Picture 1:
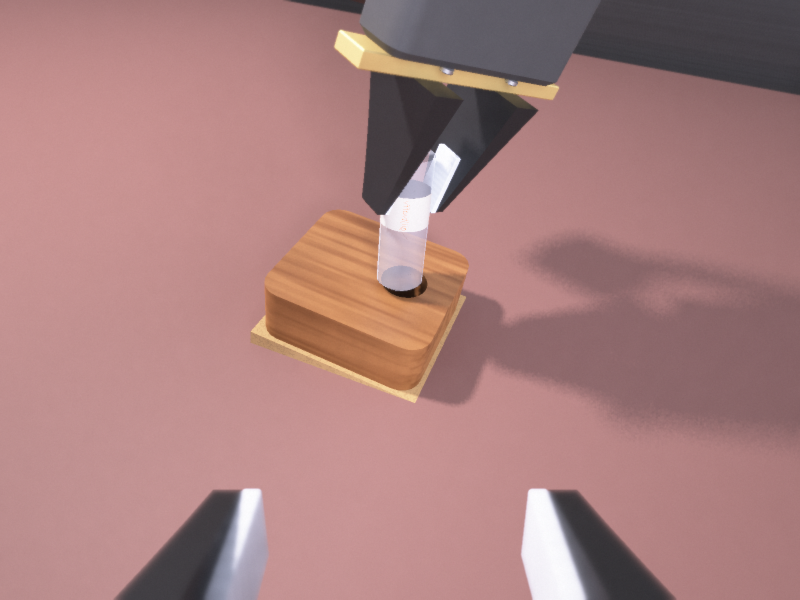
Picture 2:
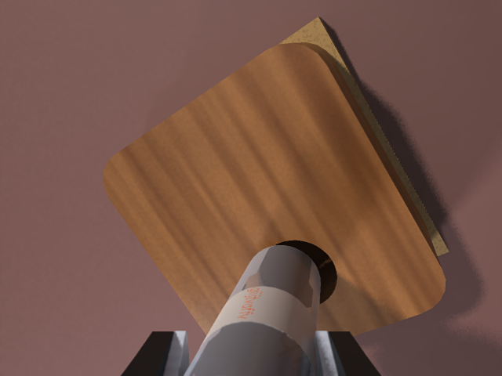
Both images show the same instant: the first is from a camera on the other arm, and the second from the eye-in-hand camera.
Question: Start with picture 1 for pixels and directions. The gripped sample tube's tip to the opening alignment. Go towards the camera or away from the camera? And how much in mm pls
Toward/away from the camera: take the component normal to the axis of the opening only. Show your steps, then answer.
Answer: Picture 1: tip at [399, 279], opening at [404, 281]
Picture 2: tip at [282, 280], opening at [297, 275]
Let g be the gap along the axis, d the offset away from picture 1's camera, and s the offset to the right in picture 1
s ≈ -2.5 mm
In picture 1 it looks 0.3 mm out along the axis: 0.74 g + 0.67 d = 0.3
In picture 2 it looks 2.5 mm out along the axis: 0.54 g - 0.71 d + 0.45 s = 2.5
Solving: g = 3.0 mm, d = -2.8 mm
So: Away, 2.8 mm

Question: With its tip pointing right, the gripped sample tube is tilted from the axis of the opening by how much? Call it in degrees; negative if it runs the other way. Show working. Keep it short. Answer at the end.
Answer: Tip at [399, 279]
30 mm back along its center line: [404, 221]
If it were straight, that would be at [409, 228]
The difference has a component of 6.6 px left
At about 2.33 px/mm, that's 6.6 / 2.33 = 2.8 mm
Its rear end leans asin(2.8 / 30) = 5° that way, so its tip points right
So: +5

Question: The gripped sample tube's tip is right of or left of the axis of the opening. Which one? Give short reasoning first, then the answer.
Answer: Tip at [399, 279], opening at [404, 281]
Gap along the axis ≈ 2.9 mm
Pushed straight in, it lands at [398, 284]
Its miss has a component of 5.3 px left
Scale that way ≈ 2.13 px/mm
Offset = 5.3 / 2.13 = 2.5 mm
So: Left

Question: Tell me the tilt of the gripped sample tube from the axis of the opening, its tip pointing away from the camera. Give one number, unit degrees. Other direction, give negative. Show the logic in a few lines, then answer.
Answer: If it were straight, the gripped sample tube would be seen about 48° from end-on
It's seen about 58° from end-on
Its rear end leans 58 - 48 = 10° away from the camera, so its tip points towards the camera
So: -10

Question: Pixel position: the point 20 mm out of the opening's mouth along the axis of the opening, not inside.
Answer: [411, 248]

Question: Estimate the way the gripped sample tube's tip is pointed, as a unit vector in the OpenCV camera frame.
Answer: [-0.07, 0.83, 0.55]

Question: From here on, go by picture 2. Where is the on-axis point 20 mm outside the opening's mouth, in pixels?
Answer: [286, 319]

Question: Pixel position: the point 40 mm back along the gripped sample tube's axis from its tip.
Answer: [258, 361]

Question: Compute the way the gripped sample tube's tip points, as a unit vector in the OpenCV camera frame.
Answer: [0.19, -0.15, 0.97]

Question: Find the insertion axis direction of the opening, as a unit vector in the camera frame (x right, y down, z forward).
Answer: [0.24, -0.33, 0.91]

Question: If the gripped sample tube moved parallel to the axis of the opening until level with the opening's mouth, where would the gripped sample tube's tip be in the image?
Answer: [284, 274]

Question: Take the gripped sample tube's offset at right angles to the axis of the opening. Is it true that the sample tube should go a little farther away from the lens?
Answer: No

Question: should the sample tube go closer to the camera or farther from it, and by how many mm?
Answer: closer to the camera, 1.1 mm
